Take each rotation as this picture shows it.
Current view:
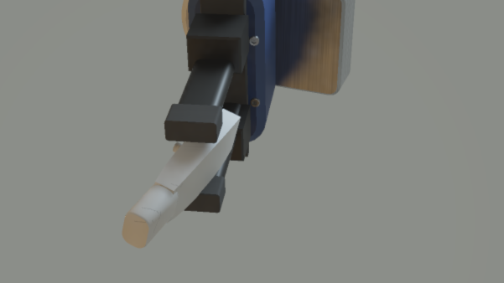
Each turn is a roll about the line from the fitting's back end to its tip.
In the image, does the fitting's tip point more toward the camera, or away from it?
toward
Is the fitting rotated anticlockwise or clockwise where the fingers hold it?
clockwise
